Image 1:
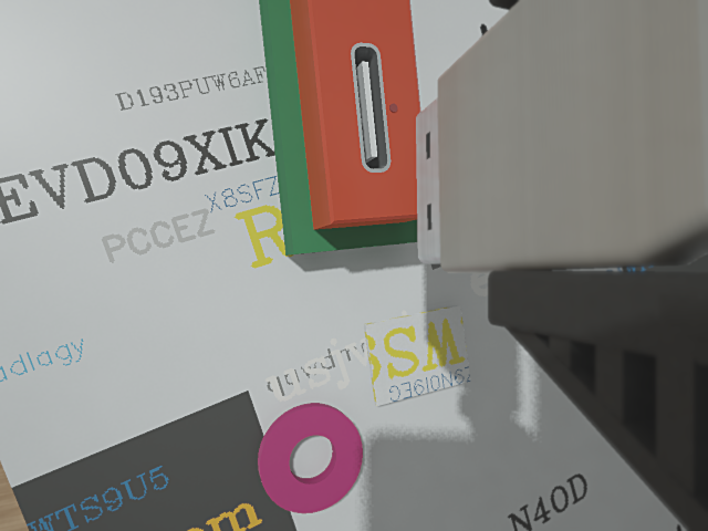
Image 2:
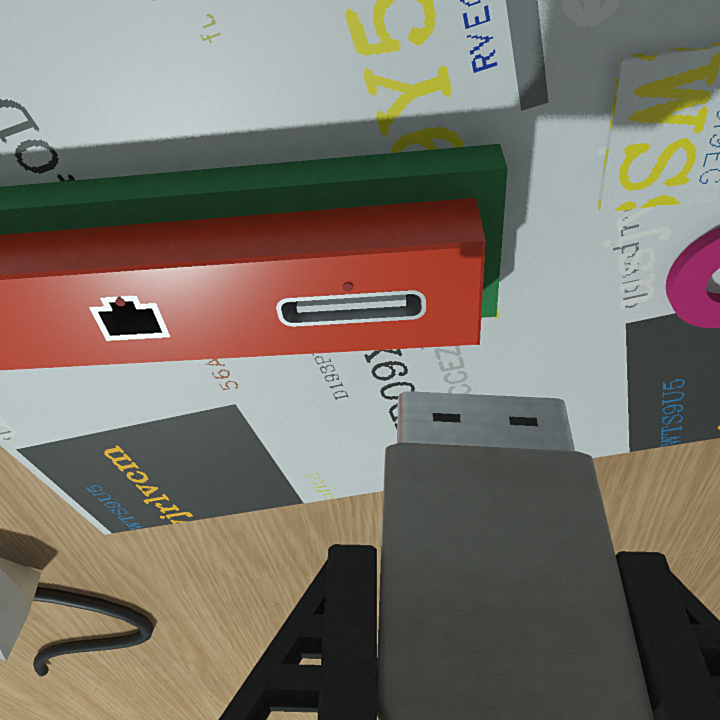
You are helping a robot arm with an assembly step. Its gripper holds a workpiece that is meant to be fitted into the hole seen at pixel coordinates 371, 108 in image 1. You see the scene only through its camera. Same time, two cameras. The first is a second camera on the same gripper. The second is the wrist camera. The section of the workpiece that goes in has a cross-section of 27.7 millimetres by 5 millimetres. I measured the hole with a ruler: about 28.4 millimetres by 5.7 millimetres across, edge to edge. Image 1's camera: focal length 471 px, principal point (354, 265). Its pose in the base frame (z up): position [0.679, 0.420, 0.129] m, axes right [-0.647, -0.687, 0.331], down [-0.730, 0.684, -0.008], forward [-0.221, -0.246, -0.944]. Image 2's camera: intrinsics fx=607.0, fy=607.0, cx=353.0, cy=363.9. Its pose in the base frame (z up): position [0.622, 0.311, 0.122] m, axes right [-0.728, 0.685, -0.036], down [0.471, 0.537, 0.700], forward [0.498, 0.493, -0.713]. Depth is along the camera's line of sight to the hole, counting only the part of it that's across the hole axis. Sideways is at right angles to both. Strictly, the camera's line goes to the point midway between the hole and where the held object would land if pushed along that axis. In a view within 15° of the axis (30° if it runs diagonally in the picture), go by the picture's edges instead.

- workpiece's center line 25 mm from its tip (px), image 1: (509, 151)
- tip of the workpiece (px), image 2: (480, 403)
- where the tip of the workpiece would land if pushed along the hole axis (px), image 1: (376, 206)
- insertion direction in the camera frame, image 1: [-0.33, 0.01, 0.94]

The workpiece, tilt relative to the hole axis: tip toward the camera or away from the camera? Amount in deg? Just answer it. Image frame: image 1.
2° away

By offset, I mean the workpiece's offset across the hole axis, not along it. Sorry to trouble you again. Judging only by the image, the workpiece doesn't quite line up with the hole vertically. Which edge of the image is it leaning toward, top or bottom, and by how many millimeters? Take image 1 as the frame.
Bottom, 19.9 mm
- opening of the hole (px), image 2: (350, 308)

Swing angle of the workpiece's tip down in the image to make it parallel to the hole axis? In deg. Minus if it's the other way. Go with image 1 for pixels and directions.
-3

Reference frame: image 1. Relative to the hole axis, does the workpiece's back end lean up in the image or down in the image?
up

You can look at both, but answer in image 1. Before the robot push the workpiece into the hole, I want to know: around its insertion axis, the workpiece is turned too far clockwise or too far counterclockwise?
Too far clockwise

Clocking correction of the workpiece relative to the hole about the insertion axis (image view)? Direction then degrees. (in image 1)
CCW 6 deg
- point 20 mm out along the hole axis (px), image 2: (346, 380)
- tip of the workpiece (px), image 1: (429, 188)
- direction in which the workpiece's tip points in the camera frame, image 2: [0.06, -0.74, 0.67]
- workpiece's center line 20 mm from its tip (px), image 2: (490, 509)
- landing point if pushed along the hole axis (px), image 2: (465, 306)
